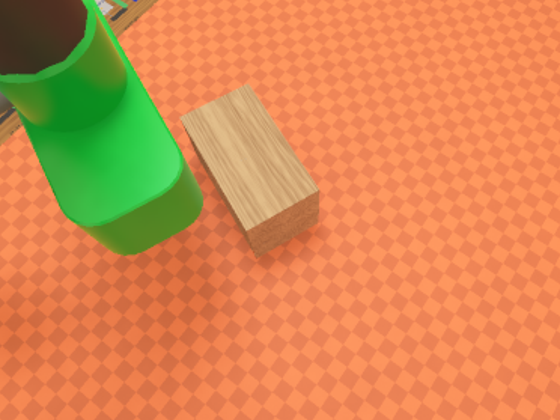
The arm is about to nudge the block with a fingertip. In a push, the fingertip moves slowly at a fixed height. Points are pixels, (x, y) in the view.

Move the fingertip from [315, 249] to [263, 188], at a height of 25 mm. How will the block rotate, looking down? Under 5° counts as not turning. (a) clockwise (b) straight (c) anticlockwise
b
